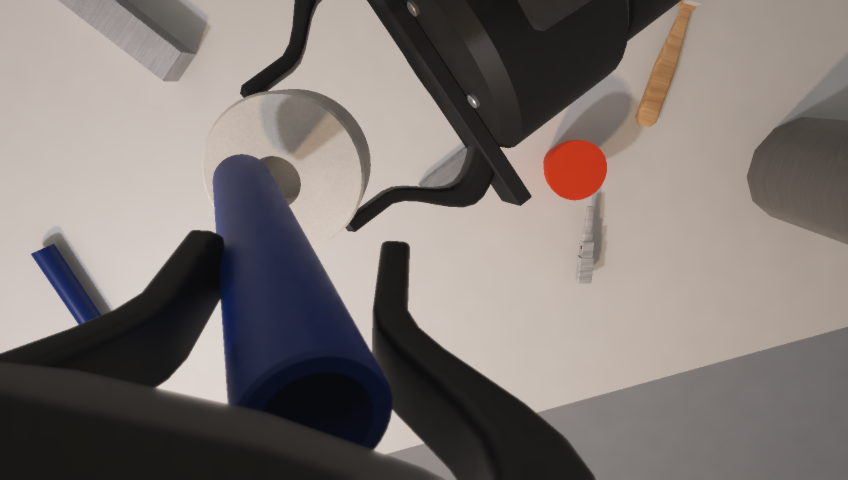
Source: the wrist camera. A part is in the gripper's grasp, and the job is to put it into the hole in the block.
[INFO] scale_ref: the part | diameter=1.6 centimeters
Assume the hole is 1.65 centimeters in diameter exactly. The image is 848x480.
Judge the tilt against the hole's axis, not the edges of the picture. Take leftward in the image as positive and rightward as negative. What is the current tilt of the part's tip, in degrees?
21°
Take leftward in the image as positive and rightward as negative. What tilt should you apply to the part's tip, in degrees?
-21°
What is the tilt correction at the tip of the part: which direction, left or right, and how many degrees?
Right, 21°
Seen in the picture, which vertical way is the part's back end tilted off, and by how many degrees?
Down, 2°
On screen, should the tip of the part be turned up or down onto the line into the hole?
down
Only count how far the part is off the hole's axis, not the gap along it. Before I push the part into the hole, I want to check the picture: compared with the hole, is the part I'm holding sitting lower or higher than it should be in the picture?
higher
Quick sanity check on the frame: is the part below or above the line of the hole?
Above
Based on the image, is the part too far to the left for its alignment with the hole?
Yes
